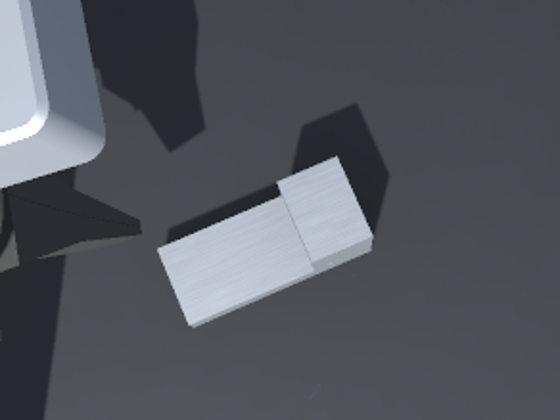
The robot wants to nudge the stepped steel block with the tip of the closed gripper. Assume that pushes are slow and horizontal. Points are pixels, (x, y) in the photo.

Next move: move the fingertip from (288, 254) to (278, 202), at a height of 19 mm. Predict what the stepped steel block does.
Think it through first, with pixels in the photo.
In the photo, it goes mostly up.
The center of mass is at (287, 237).
The push's line passes through the center of mass.
Pushing up, through the center of mass, slides it with almost no turn.
Answer: It slides along with almost no turn.
